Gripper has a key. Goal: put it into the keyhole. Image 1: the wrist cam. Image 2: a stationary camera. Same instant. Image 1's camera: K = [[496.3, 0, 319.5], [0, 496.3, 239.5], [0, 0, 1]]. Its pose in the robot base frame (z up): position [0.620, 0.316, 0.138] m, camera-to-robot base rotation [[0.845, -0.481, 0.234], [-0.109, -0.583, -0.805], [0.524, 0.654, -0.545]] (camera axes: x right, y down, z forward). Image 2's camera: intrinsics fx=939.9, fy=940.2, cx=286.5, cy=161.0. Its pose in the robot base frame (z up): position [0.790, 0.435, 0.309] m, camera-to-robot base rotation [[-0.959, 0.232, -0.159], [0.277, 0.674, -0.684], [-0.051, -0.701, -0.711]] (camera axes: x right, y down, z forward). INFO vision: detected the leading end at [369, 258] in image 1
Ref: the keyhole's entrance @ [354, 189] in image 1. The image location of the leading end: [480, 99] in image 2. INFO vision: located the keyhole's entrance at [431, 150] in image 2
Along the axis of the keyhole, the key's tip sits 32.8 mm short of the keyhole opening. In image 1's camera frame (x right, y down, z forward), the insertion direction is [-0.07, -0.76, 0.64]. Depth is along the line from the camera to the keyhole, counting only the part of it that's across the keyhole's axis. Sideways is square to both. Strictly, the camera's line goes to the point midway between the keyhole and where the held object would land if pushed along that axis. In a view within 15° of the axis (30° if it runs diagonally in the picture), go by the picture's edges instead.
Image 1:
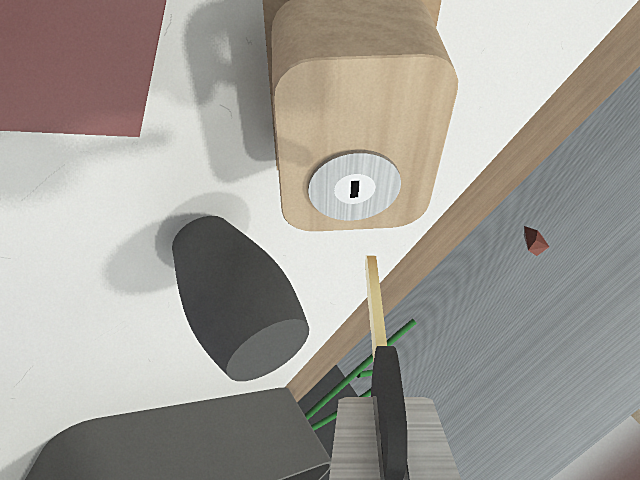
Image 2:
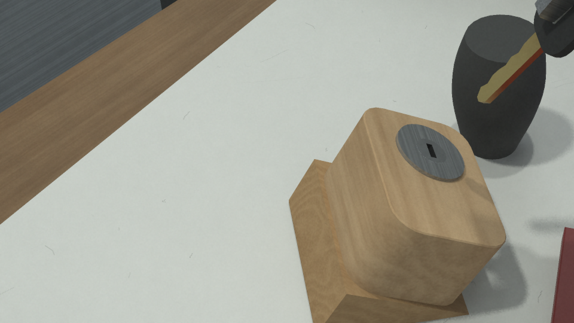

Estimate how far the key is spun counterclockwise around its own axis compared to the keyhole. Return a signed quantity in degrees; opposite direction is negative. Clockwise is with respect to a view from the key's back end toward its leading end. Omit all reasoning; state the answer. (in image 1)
0
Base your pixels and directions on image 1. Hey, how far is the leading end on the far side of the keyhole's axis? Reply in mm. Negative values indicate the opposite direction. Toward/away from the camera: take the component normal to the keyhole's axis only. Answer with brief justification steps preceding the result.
Image 1: leading end at [369, 258], keyhole at [354, 189]
Image 2: leading end at [480, 99], keyhole at [431, 150]
Let g be the gap along the axis, d the offset away from image 1's camera, and s the offset to the right in image 1
s ≈ 1.1 mm
In image 1 it looks 19.1 mm out along the axis: 0.71 g + 0.71 d = 19.1
In image 2 it looks 3.5 mm across the axis (right is positive): -0.74 d - 0.67 s = 3.5
Solving: g = 32.6 mm, d = -5.7 mm
So: -5.7
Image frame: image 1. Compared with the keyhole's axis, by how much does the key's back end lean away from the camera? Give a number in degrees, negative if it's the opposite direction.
-8
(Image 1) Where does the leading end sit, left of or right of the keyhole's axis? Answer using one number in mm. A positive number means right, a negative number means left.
1.1
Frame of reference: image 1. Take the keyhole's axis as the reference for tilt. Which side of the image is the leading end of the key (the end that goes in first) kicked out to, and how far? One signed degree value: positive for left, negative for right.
-3°
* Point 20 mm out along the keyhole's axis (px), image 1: [362, 236]
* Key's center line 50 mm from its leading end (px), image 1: [388, 435]
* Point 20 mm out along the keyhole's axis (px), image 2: [457, 114]
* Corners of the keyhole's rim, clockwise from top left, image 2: [426, 143], [431, 144], [436, 158], [430, 156]
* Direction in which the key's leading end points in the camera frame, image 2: [-0.49, 0.57, 0.66]
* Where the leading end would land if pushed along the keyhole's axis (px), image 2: [435, 161]
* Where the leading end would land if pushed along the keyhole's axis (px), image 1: [355, 175]
